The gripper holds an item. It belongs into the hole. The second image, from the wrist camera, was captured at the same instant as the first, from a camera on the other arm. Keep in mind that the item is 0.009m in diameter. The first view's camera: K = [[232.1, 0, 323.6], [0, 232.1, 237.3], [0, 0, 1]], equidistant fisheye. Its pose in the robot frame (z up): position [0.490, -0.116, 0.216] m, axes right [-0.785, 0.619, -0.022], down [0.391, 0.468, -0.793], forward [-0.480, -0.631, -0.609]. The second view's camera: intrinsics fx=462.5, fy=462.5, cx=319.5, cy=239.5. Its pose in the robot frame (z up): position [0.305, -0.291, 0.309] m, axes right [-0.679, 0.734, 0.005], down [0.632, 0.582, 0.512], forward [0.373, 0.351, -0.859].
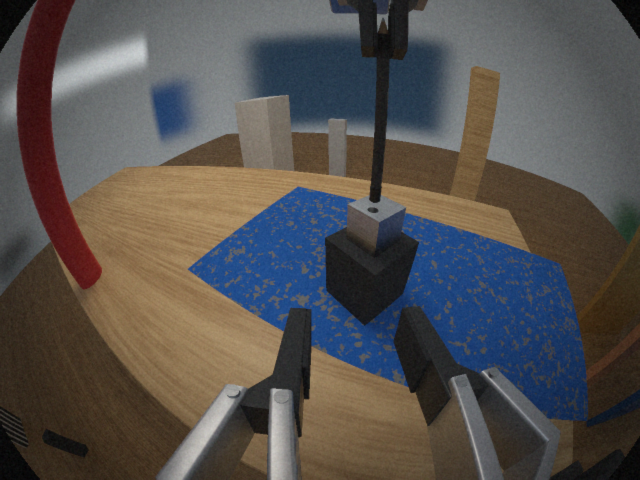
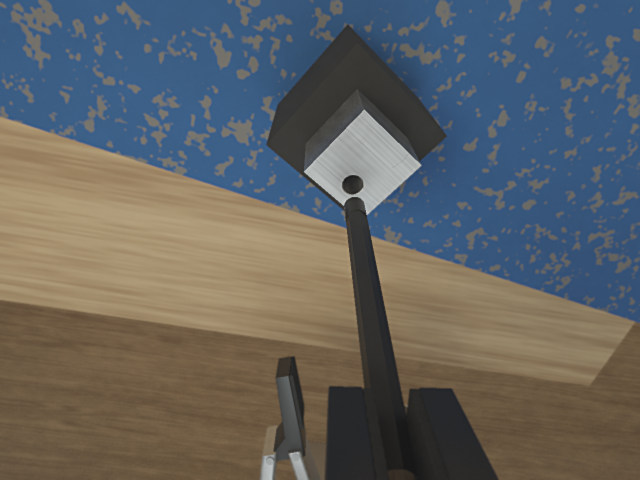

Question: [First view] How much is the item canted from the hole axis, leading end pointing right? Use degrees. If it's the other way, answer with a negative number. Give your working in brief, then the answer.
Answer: Leading end at (374,200)
50 mm back along its center line: (379,139)
If it were straight, that would be at (379,139)
The difference has a component of 0.0 px right
At about 1.42 px/mm, that's 0.0 / 1.42 = 0.0 mm
Its rear end leans asin(0.0 / 50) = 0° that way
Answer: 0
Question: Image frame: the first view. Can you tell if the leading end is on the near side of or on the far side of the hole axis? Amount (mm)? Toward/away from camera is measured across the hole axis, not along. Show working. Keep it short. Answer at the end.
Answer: The first view: leading end at (374,200), hole at (373,209)
The second view: leading end at (354,205), hole at (352,185)
Let g be the gap along the axis, d the offset away from the first view's camera, and s the offset to the right in the first view
s ≈ 0.4 mm
In the first view it looks 7.3 mm out along the axis: 0.87 g + 0.5 d = 7.3
In the second view it looks 8.7 mm out along the axis: 0.41 g - 0.88 d + 0.23 s = 8.7
Solving: g = 11.1 mm, d = -4.6 mm
Answer: 4.6 mm to the near side
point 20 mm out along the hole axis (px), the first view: (375,188)
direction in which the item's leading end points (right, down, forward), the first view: [0.02, 0.79, 0.61]
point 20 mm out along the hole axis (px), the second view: (356,204)
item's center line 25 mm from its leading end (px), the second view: (358,233)
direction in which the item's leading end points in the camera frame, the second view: [-0.01, -0.51, 0.86]
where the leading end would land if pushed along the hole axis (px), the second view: (352,194)
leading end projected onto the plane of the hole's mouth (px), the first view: (373,212)
